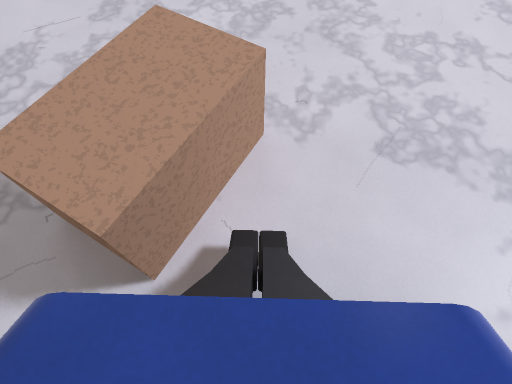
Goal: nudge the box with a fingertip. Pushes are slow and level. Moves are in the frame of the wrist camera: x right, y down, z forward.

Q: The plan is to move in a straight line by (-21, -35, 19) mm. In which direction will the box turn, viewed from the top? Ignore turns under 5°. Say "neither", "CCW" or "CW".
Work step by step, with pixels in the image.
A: The push goes from (258, 239) to (201, 136).
In the image, it goes mostly up.
The center of mass is at (155, 140). Projected to the push's height, it's at (165, 162).
The push's line passes right of the center of mass.
Pushing up, right of the center of mass, turns it counterclockwise.
Answer: CCW
